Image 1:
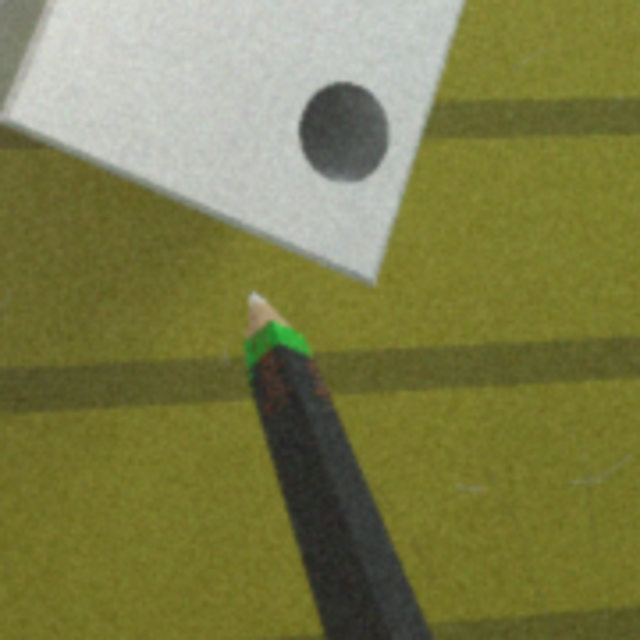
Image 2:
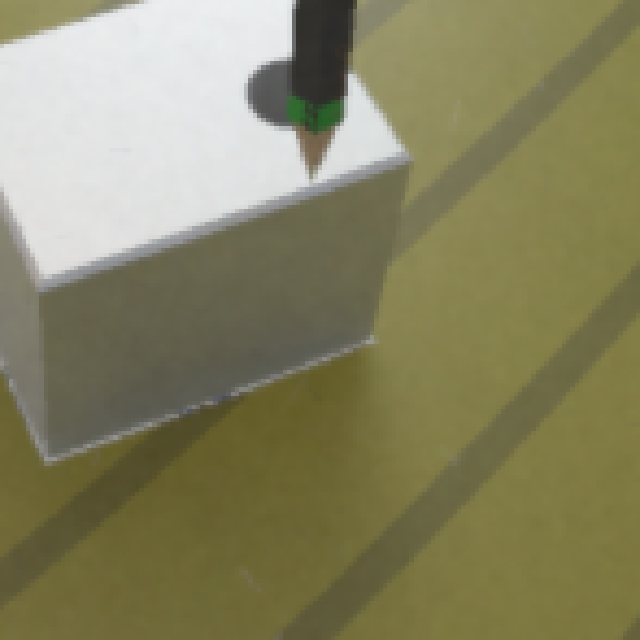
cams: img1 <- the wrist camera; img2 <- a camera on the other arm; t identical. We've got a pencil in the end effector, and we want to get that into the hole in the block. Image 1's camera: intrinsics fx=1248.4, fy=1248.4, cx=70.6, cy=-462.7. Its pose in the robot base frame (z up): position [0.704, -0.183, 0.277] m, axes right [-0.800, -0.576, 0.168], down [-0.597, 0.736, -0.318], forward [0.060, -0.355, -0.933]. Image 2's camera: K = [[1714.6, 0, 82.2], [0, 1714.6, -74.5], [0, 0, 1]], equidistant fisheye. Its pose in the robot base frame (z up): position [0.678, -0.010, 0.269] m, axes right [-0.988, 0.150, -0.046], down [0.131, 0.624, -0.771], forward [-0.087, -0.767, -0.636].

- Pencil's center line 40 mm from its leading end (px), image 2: [322, 30]
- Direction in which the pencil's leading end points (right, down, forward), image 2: [0.07, 0.62, 0.78]
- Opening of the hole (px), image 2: [290, 93]
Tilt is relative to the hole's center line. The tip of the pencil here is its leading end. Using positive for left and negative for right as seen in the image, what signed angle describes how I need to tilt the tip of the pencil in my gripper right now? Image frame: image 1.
7°
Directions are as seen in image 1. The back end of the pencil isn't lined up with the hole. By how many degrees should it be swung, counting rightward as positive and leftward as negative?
+7°
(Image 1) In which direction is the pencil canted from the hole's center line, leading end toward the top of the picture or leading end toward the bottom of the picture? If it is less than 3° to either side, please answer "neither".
neither
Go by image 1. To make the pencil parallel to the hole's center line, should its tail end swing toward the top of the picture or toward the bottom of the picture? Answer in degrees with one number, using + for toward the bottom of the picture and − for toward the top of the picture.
-2
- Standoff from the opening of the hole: 13 mm
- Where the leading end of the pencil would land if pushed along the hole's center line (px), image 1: [232, 267]
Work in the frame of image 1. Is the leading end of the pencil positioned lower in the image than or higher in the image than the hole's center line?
Lower
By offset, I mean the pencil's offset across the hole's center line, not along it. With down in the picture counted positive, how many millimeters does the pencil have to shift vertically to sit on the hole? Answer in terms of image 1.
-19 mm
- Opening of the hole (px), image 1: [344, 132]
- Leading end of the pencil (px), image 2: [311, 177]
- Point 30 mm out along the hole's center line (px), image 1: [416, 180]
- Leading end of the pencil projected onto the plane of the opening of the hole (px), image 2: [303, 226]
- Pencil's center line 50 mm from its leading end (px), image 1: [319, 477]
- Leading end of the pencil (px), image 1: [254, 296]
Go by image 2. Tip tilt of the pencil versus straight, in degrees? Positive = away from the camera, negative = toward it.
+7°
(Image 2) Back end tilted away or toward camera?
toward
